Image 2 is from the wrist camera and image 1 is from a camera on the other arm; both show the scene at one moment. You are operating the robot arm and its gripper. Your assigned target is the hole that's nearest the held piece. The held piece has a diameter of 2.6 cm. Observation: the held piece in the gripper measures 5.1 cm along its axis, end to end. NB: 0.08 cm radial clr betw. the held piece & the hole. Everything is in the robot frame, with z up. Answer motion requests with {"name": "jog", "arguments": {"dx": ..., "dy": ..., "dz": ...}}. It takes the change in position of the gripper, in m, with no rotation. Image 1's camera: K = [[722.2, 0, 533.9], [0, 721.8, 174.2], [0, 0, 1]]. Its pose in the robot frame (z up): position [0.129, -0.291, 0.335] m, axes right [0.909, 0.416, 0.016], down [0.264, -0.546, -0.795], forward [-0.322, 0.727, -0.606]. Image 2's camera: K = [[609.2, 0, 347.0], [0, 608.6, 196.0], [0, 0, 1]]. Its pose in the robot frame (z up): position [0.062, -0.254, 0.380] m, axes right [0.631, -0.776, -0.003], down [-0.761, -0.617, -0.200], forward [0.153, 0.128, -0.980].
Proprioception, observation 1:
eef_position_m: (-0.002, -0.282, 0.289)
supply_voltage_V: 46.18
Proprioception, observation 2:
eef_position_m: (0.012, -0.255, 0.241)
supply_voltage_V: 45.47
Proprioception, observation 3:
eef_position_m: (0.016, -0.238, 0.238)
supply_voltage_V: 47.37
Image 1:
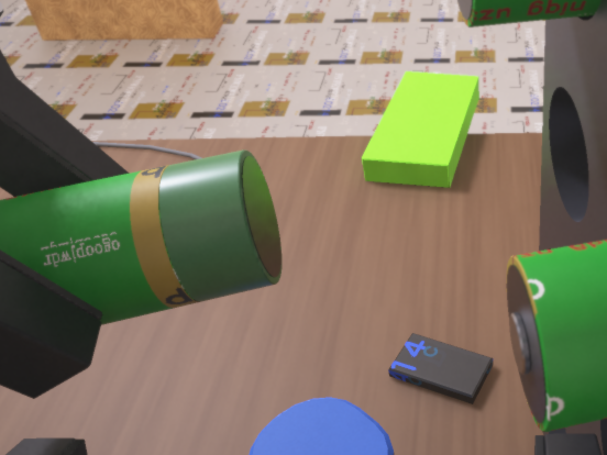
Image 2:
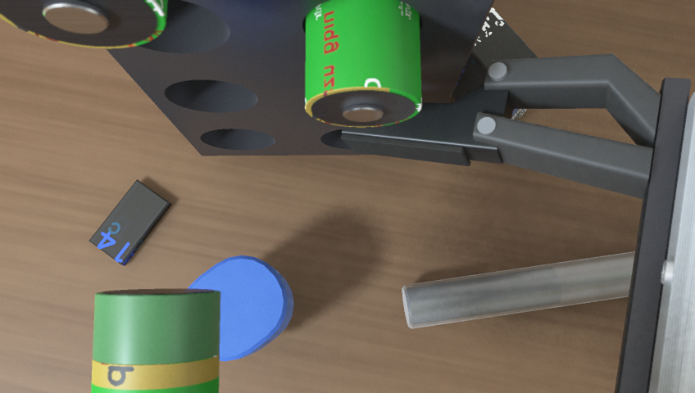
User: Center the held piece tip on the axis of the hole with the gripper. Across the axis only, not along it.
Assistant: {"name": "jog", "arguments": {"dx": 0.000, "dy": 0.000, "dz": 0.004}}
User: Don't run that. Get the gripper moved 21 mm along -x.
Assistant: {"name": "jog", "arguments": {"dx": -0.021, "dy": 0.000, "dz": 0.000}}
